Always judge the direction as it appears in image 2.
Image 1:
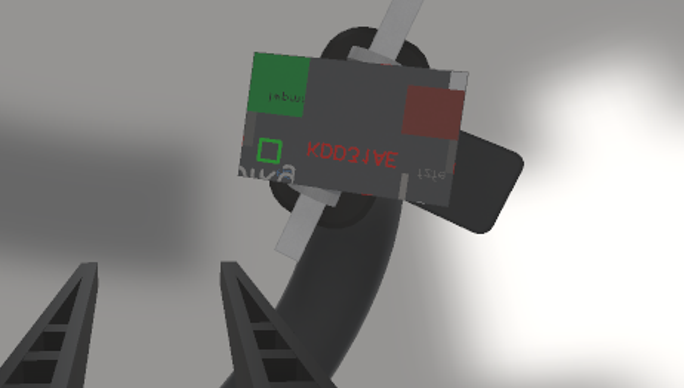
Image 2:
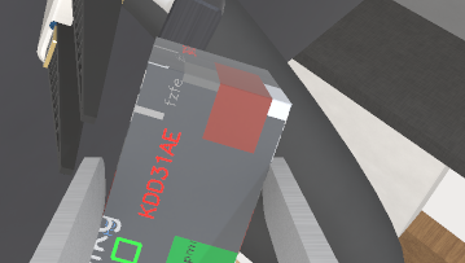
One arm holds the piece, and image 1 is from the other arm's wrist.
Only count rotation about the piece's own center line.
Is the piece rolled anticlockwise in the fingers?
no

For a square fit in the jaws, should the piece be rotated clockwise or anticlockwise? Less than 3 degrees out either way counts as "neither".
anticlockwise
